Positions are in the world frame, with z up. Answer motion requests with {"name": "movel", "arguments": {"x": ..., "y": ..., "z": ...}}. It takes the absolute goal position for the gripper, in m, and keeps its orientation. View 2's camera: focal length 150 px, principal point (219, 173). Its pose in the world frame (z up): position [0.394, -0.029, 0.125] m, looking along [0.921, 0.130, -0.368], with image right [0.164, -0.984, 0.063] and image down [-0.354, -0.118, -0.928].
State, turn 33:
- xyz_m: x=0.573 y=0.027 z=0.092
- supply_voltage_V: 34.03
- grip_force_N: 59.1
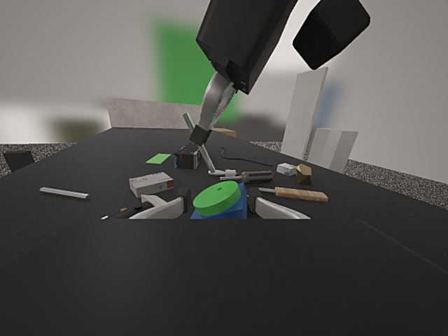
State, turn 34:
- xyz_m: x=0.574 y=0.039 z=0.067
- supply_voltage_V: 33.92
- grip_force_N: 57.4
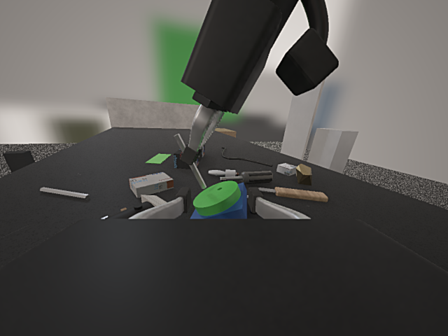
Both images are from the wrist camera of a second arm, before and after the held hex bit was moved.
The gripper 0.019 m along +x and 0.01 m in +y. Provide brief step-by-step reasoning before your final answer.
Now at x=0.574 y=0.039 z=0.067
Move by x=0.019 y=0.010 z=0.000
x: 0.574 + 0.019 = 0.593
y: 0.039 + 0.010 = 0.049
z: 0.067 + 0.000 = 0.067
=> {"name": "movel", "arguments": {"x": 0.593, "y": 0.049, "z": 0.067}}

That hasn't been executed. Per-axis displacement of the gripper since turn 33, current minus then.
x=0.001 y=0.012 z=-0.025
